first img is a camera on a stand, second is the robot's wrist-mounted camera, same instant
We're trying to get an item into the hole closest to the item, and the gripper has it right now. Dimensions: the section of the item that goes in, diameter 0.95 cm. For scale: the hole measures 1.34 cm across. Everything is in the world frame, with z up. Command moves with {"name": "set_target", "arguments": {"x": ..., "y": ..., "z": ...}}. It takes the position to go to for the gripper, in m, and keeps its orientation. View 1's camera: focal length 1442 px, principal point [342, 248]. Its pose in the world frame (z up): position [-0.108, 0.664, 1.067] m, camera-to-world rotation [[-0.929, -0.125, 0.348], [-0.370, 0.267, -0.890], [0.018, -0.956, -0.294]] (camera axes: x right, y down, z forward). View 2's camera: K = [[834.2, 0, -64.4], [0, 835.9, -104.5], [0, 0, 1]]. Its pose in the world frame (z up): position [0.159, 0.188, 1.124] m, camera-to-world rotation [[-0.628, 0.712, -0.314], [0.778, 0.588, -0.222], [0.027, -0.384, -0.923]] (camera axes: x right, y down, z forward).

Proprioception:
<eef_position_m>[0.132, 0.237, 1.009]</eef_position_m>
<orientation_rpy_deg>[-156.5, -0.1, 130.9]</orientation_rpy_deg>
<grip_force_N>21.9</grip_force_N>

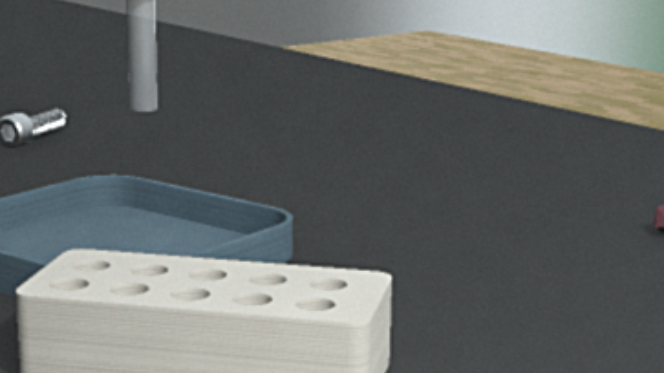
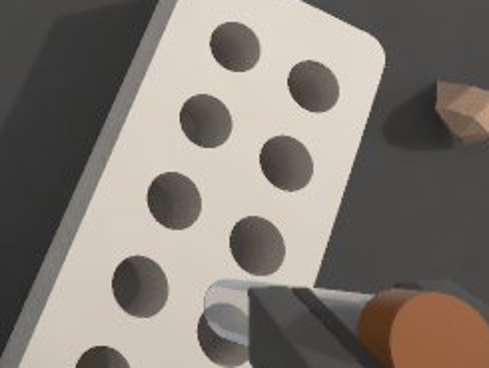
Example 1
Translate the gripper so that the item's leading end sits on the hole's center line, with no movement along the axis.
{"name": "set_target", "arguments": {"x": 0.132, "y": 0.236, "z": 1.009}}

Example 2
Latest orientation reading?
[-156.5, -0.1, 130.9]

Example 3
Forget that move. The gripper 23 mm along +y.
{"name": "set_target", "arguments": {"x": 0.132, "y": 0.260, "z": 1.009}}
